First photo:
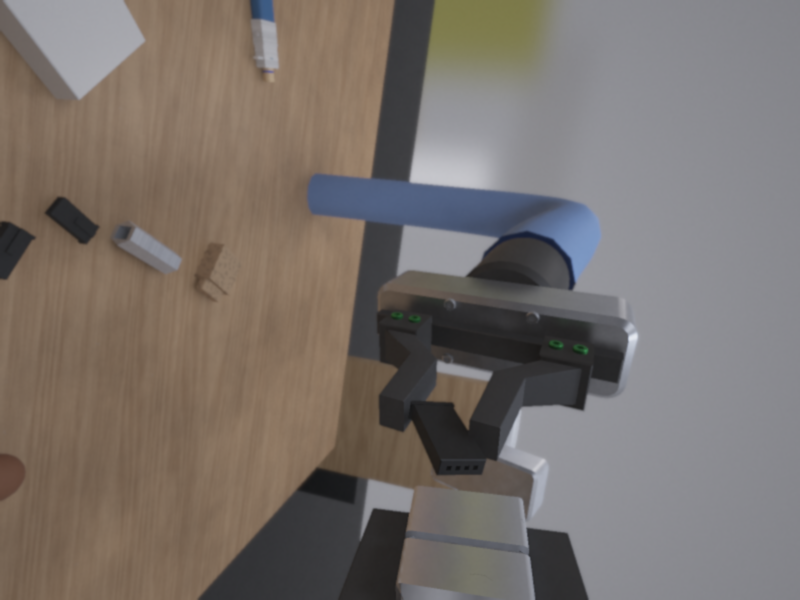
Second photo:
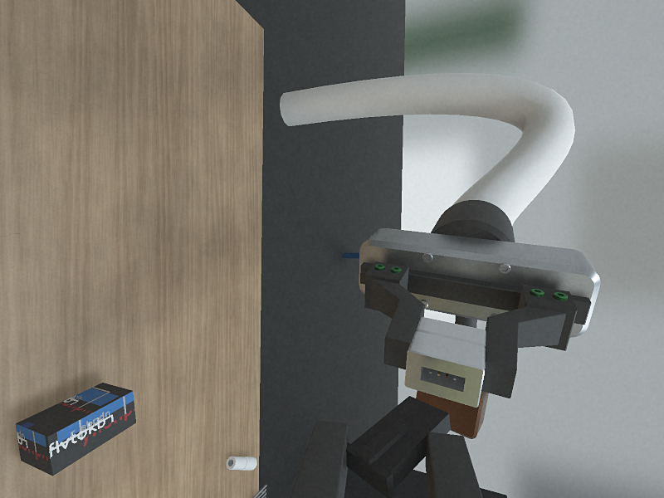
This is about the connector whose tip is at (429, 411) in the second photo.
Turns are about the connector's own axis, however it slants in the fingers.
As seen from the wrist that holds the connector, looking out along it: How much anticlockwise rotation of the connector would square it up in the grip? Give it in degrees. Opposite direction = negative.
-10

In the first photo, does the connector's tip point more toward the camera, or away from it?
toward

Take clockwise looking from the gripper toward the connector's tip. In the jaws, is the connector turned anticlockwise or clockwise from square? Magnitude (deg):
anticlockwise, 10°

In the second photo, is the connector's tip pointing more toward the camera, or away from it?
away

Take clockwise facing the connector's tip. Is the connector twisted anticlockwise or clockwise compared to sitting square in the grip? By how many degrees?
clockwise, 10°

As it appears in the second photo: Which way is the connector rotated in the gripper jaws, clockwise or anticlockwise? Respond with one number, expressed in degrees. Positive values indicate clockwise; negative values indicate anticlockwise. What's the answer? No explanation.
-10
